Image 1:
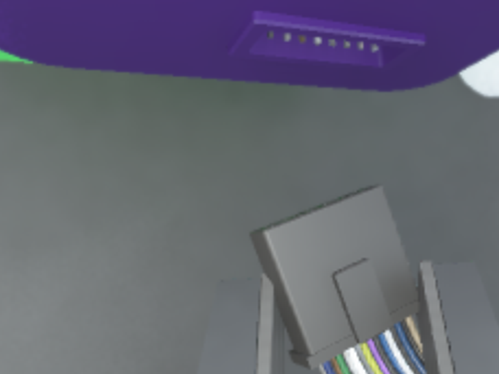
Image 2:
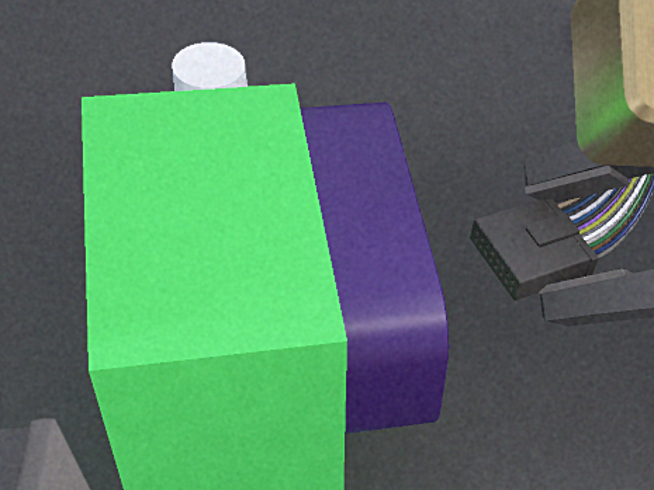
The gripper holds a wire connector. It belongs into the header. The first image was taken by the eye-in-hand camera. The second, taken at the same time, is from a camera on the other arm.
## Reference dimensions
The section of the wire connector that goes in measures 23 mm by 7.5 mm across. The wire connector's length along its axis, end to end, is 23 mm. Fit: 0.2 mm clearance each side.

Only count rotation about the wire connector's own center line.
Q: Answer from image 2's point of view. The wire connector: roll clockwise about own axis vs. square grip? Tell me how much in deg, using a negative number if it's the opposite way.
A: -28

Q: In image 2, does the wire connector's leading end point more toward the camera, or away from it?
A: Toward
